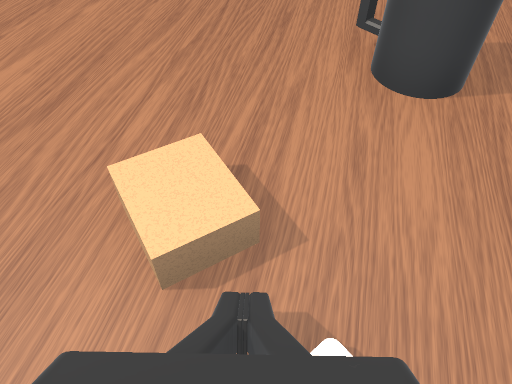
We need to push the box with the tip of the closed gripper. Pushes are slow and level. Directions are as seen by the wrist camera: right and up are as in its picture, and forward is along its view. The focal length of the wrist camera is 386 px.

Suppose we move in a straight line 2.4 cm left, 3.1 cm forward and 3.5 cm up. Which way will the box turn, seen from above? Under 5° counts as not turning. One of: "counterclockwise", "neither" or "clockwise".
neither

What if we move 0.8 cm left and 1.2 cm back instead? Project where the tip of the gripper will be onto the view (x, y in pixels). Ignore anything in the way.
(225, 319)

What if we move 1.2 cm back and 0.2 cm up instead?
(243, 314)

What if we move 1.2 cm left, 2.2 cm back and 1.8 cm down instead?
(211, 373)

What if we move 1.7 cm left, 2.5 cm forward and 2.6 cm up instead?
(213, 243)
